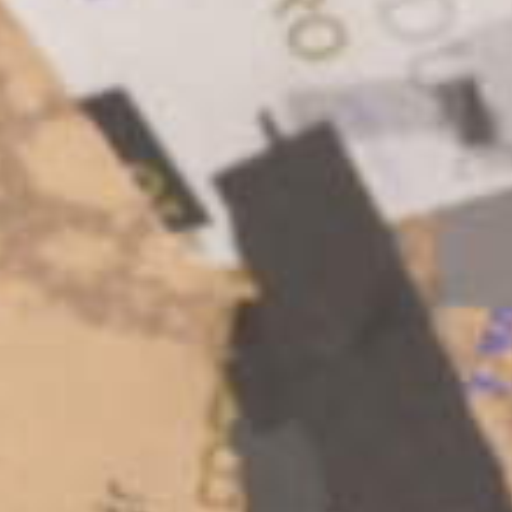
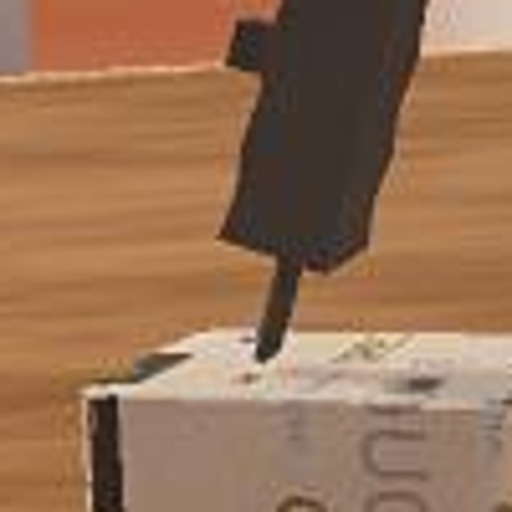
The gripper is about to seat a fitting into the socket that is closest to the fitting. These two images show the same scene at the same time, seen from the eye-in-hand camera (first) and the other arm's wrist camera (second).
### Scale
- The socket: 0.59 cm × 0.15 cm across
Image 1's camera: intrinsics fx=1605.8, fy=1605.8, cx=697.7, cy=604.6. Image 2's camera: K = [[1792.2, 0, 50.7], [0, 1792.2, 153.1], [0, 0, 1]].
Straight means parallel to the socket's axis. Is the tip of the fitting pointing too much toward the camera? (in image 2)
No

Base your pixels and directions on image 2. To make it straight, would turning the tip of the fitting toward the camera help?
Yes

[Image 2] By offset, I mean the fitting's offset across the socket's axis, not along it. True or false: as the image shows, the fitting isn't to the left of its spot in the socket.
True

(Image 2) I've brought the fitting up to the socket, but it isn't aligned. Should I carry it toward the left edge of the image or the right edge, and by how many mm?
The left edge, 2.0 mm

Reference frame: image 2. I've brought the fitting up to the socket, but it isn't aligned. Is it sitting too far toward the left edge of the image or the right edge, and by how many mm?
The right edge, 2.0 mm

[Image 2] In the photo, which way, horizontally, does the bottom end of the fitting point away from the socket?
Left

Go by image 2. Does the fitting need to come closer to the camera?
Yes.

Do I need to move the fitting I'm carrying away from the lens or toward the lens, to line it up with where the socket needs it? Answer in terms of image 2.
I need to move it toward the lens.
